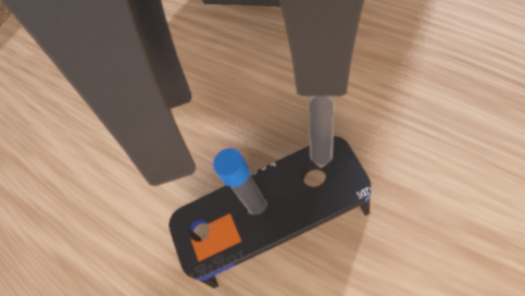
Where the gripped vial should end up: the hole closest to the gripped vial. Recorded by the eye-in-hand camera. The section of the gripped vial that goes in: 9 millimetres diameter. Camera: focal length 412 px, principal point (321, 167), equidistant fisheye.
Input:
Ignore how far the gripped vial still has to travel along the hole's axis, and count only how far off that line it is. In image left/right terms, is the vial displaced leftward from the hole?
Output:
No
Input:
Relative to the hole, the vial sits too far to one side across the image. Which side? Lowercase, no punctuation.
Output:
right
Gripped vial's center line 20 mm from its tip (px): (321, 138)
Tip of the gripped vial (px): (321, 164)
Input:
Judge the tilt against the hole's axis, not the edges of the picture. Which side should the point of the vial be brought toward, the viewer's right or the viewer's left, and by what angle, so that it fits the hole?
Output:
The viewer's right, 7°
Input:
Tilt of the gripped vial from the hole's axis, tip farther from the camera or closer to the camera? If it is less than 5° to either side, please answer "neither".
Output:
neither
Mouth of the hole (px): (314, 175)
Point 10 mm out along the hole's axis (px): (311, 165)
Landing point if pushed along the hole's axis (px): (324, 177)
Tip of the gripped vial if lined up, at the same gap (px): (310, 163)
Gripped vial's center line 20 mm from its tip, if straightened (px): (315, 140)
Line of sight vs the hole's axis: 26°
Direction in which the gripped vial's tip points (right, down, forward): [0.00, 0.48, 0.88]
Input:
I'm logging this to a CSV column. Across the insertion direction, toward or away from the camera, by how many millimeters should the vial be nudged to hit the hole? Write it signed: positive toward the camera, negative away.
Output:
-2
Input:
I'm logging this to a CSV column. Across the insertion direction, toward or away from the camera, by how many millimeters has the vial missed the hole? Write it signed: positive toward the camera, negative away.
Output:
2
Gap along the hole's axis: 0.012 m
